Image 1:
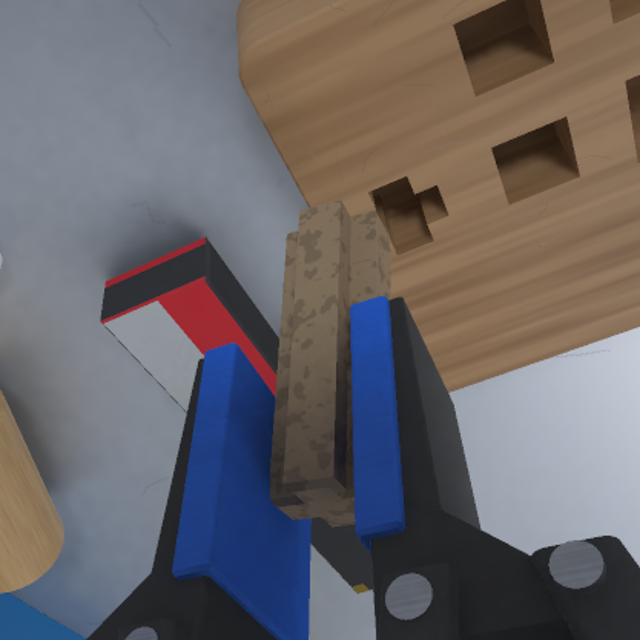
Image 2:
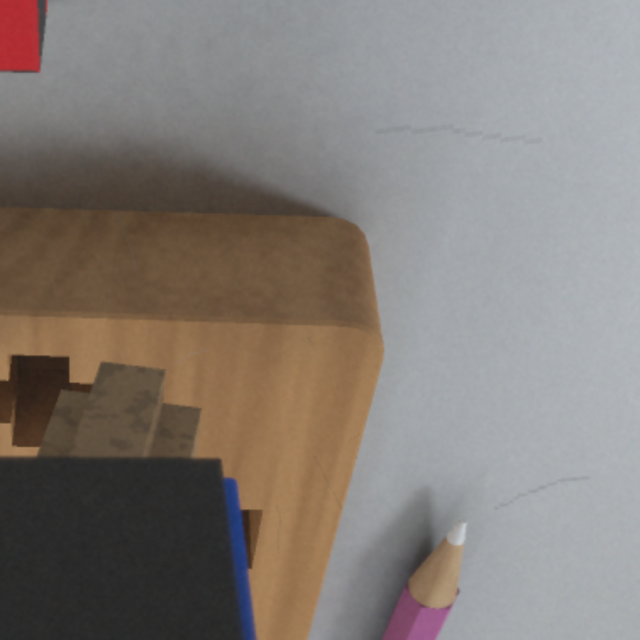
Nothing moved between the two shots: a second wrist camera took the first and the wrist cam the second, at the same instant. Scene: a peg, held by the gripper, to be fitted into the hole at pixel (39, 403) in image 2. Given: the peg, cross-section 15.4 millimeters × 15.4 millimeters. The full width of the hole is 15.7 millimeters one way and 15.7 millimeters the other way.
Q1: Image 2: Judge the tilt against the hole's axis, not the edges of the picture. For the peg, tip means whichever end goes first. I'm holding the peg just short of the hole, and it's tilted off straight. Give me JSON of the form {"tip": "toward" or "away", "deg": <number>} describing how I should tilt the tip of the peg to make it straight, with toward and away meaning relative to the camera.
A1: {"tip": "toward", "deg": 11}
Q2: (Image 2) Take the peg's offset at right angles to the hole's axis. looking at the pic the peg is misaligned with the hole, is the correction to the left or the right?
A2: to the left
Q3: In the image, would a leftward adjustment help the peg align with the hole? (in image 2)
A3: Yes
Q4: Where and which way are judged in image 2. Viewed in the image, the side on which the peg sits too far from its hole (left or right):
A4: Right
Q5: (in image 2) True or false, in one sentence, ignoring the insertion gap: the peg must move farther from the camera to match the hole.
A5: True, it must move farther from the camera.
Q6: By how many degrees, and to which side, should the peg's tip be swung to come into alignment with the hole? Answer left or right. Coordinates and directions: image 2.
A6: 9 degrees, left
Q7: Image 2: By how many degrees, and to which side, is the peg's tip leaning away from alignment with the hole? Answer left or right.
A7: 9 degrees, right
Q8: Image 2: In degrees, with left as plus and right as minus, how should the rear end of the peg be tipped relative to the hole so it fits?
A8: -9°
